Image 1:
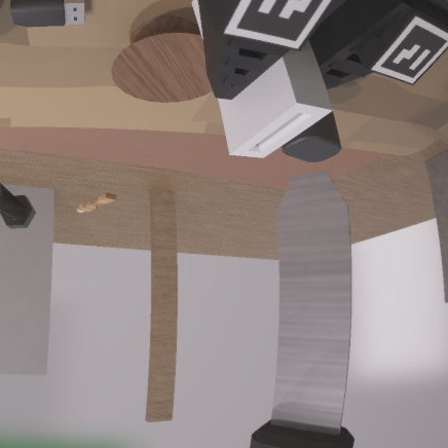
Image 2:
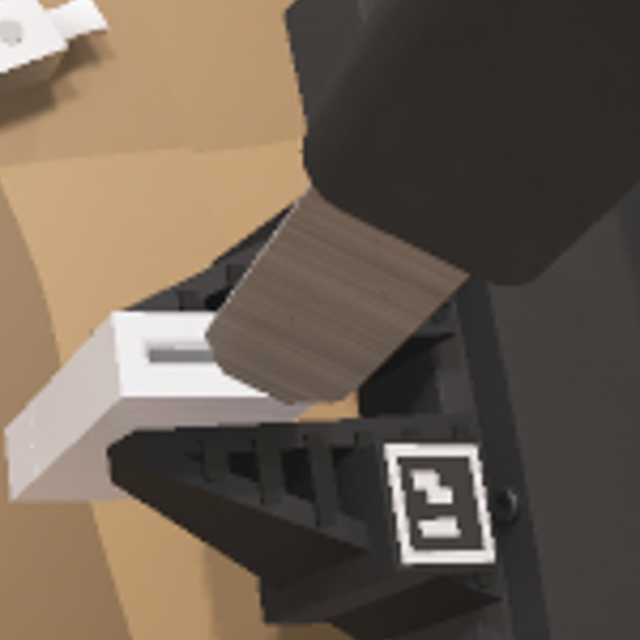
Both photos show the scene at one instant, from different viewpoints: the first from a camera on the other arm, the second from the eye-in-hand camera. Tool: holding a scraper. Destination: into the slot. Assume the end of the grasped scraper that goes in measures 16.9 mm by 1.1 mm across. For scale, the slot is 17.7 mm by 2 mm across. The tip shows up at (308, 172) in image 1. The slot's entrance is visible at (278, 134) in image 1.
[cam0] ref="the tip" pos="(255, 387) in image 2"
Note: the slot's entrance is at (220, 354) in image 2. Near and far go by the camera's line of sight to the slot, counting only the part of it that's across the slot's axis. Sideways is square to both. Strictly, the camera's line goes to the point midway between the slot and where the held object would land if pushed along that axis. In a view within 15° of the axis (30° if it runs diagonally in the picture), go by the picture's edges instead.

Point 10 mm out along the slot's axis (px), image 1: (287, 179)
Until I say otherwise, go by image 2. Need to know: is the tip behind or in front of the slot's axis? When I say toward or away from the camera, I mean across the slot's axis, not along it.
In front
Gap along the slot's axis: 8.1 mm
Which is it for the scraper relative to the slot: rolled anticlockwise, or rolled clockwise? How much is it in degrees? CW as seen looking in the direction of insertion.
Clockwise, 29°
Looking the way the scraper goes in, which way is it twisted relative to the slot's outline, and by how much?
Clockwise, 29°
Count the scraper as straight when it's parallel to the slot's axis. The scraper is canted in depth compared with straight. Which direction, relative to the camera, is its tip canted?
Away from the camera
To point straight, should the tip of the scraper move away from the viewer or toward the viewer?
toward
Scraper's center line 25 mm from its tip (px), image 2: (324, 307)
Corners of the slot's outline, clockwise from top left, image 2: (149, 345), (287, 347), (290, 363), (151, 362)
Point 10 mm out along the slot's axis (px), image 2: (254, 324)
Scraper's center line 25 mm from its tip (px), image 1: (315, 293)
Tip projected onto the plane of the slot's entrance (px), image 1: (300, 137)
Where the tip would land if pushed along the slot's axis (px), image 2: (227, 409)
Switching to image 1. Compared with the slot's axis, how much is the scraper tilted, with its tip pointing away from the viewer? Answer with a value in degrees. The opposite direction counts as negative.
-5
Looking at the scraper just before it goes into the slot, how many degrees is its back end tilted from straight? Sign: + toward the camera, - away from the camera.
-5°
